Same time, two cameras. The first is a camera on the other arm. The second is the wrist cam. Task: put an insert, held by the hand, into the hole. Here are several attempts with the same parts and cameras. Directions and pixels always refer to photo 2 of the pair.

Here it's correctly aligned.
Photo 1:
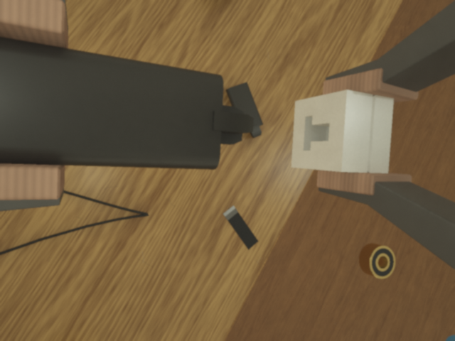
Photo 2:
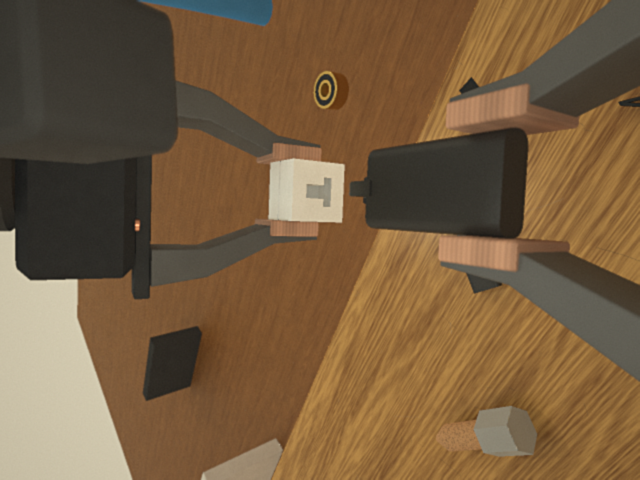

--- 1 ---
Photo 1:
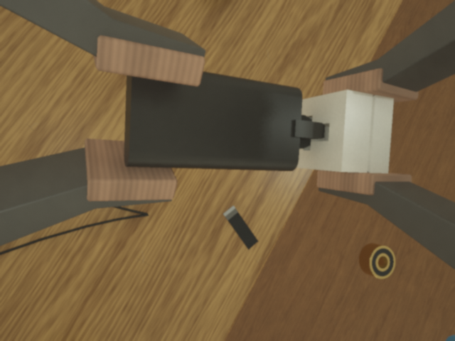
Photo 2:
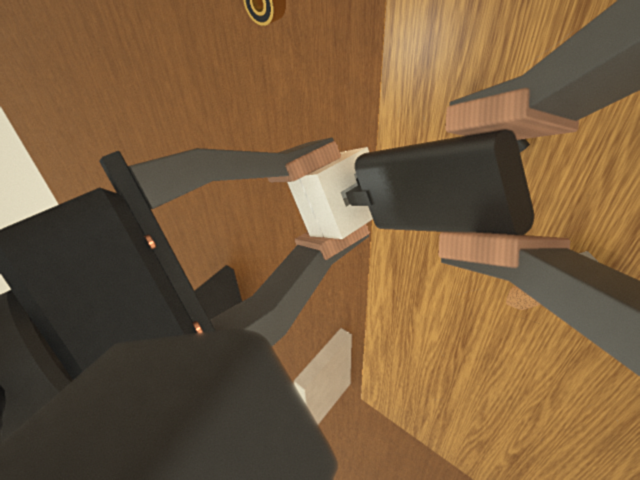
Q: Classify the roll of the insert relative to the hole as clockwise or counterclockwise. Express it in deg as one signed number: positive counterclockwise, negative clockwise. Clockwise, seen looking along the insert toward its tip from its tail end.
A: 0
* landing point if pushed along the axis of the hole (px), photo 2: (355, 192)

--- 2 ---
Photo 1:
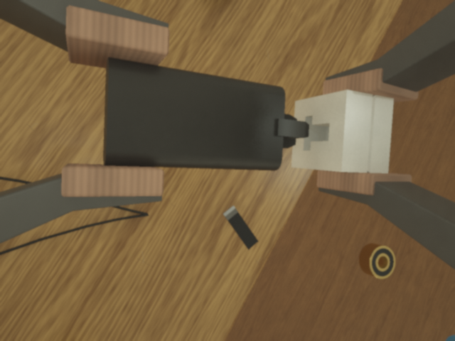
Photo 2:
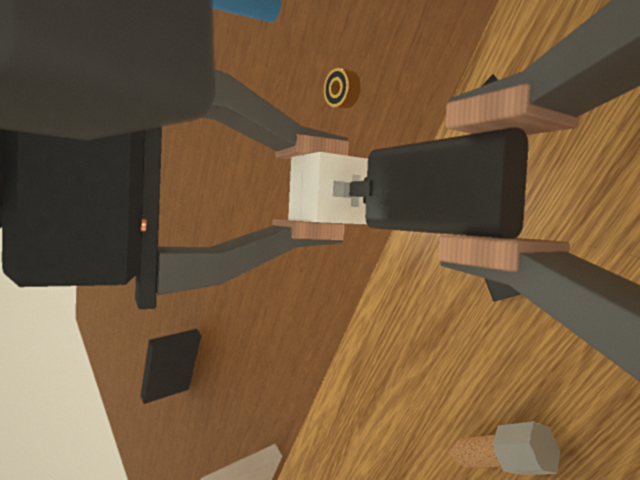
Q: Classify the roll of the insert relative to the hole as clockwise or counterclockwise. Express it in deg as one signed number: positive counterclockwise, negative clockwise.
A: 1
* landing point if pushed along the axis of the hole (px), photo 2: (350, 190)

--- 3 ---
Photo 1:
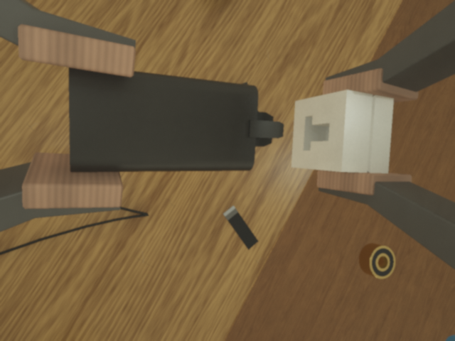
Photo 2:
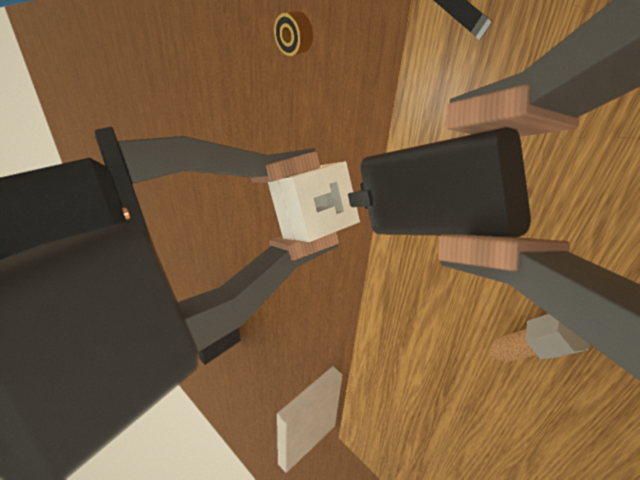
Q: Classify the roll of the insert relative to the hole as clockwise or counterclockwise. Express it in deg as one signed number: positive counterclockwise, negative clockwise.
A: -4
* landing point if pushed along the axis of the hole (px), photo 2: (336, 197)

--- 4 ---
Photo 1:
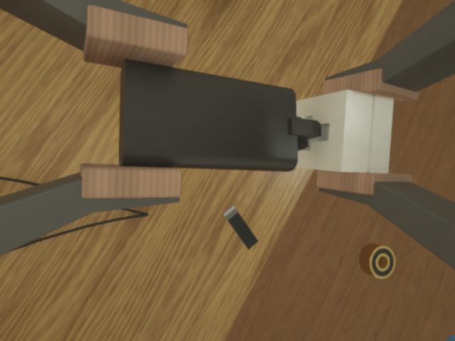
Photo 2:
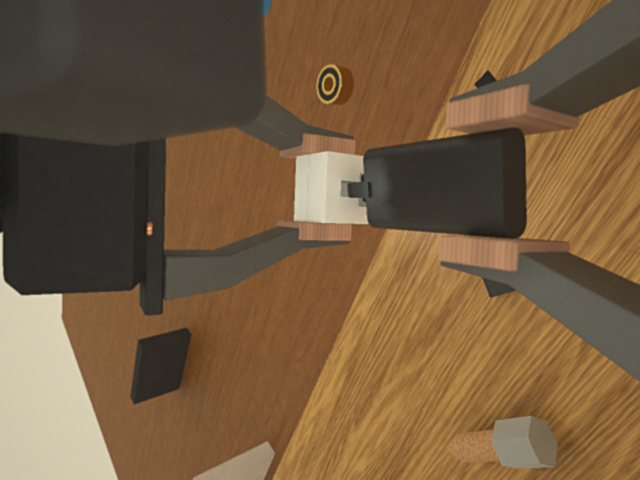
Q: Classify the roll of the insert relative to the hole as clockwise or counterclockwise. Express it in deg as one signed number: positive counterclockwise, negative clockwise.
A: 9
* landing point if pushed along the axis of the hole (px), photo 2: (354, 189)
